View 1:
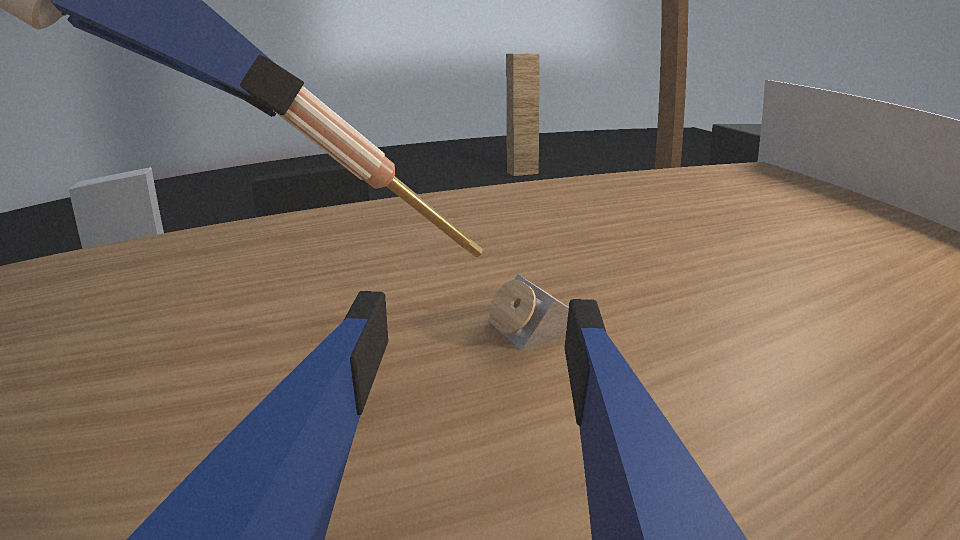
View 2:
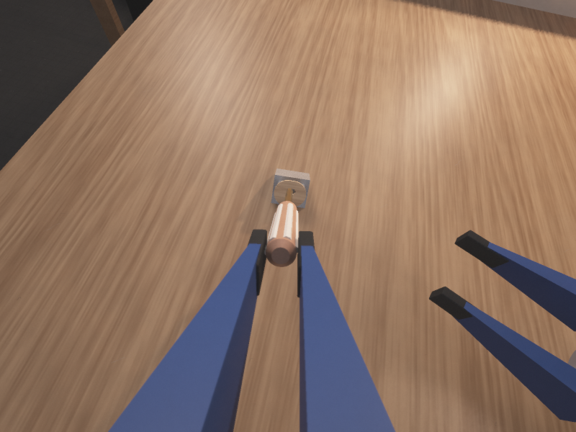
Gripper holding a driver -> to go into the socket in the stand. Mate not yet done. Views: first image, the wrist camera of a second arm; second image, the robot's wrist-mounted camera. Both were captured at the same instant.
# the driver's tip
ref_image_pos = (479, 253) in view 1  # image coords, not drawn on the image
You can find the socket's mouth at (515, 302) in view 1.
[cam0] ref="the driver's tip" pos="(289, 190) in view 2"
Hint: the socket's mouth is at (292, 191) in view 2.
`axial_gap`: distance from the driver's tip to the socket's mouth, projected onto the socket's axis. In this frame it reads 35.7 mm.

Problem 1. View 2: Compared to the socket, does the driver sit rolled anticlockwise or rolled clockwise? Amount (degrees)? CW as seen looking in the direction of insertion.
Unclear from this view: probably between 21 degrees clockwise and 12 degrees anticlockwise. I'd look again from closer, or from another side.
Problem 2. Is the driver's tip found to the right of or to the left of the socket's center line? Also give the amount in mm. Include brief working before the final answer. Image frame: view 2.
Leading end at (289, 190), socket at (292, 191)
Gap along the axis ≈ 35.7 mm
Pushed straight in, it lands at (290, 180)
Its miss has a component of 2.5 px to the left
Scale that way ≈ 0.94 px/mm
Offset = 2.5 / 0.94 = 2.7 mm
Answer: Left, 2.7 mm
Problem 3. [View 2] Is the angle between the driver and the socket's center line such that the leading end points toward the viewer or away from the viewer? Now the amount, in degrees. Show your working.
If it were straight, the driver would be seen about 18° from end-on
It's seen about 12° from end-on
Its tail end leans 18 - 12 = 6° toward the viewer, so its leading end points away from the viewer
Answer: Away, 6 degrees
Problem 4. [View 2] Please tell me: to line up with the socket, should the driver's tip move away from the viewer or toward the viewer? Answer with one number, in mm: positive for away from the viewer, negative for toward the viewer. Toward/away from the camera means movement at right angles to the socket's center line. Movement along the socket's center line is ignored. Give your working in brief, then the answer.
View 2: leading end at (289, 190), socket at (292, 191)
View 1: leading end at (479, 253), socket at (515, 302)
Let g be the gap along the axis, d the offset away from view 2's camera, and s the offset to the right in view 2
s ≈ -2.7 mm
In view 2 it looks -0.7 mm out along the axis: 0.32 g + 0.95 d + 0.01 s = -0.7
In view 1 it looks 29.0 mm out along the axis: 0.76 g - 0.64 s = 29.0
Solving: g = 35.9 mm, d = -12.8 mm
Answer: 12.8
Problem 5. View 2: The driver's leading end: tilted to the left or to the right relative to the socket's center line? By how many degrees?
0 degrees
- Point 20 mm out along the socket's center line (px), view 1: (490, 288)
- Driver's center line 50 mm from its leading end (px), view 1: (409, 196)
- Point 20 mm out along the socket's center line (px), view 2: (291, 198)
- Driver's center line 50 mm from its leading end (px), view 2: (287, 204)
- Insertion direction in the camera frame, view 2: [0.05, -0.40, 0.91]
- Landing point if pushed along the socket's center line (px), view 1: (524, 281)
